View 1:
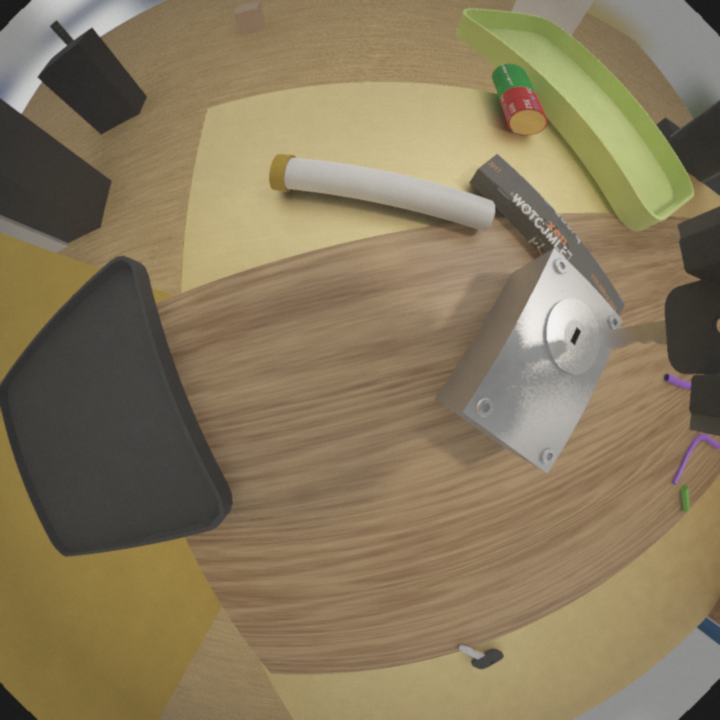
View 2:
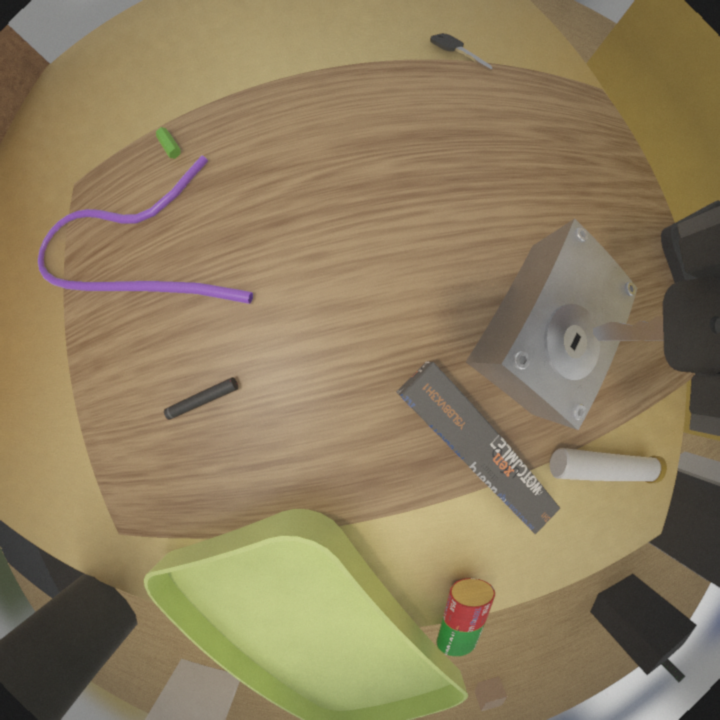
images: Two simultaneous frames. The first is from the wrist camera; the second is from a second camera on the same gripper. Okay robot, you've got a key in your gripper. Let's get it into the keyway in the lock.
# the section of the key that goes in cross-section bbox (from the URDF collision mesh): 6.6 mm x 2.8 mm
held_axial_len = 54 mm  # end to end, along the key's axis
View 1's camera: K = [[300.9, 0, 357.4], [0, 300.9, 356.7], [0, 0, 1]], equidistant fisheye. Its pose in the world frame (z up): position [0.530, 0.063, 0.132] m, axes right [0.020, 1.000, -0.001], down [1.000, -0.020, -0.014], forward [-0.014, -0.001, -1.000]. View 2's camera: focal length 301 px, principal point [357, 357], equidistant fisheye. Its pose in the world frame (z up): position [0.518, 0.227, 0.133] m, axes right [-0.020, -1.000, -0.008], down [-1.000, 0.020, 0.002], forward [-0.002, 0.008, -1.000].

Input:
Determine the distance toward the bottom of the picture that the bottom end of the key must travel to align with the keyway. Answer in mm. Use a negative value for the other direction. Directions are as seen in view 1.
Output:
-3
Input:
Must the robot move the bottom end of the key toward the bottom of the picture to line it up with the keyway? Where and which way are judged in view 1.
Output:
No
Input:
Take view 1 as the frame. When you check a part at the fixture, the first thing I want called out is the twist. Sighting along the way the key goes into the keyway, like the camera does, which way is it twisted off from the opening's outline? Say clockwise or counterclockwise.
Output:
counterclockwise
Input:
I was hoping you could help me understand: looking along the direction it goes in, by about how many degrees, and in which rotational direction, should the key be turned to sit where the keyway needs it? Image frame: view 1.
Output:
34° clockwise
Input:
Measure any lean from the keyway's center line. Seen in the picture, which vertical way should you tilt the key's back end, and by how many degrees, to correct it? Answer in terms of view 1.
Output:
Down, 2°
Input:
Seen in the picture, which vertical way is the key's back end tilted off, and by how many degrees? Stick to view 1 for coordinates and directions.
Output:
Up, 2°
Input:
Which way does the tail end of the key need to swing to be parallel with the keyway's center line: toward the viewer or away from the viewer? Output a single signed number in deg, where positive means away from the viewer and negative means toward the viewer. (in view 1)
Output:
-1
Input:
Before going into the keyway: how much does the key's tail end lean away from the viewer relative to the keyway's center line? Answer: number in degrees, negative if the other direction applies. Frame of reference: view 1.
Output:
1
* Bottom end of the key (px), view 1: [596, 342]
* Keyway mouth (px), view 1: [575, 336]
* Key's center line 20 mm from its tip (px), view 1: [638, 336]
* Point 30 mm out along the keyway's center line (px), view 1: [633, 329]
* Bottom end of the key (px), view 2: [595, 331]
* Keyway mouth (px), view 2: [575, 341]
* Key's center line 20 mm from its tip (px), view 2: [636, 329]
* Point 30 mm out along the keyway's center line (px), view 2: [633, 337]
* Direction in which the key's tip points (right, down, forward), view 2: [0.02, -0.04, 1.00]
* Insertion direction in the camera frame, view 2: [0.01, 0.00, 1.00]
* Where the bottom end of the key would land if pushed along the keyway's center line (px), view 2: [575, 333]
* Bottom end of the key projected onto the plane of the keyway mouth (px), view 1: [576, 344]
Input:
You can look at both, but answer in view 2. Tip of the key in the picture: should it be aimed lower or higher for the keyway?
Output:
lower
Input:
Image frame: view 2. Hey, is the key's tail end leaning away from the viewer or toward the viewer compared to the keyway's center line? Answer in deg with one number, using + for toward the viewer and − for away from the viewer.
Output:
1
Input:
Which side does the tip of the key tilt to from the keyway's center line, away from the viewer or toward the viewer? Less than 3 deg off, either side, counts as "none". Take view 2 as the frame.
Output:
none
